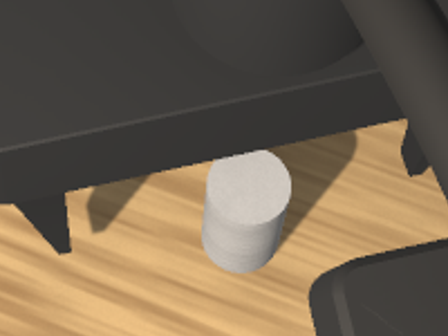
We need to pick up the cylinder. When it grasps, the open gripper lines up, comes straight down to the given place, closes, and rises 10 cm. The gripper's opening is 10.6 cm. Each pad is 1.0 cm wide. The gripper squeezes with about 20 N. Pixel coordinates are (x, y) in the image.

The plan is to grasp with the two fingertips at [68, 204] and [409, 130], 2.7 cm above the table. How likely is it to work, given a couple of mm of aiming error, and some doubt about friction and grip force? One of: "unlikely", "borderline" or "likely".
borderline
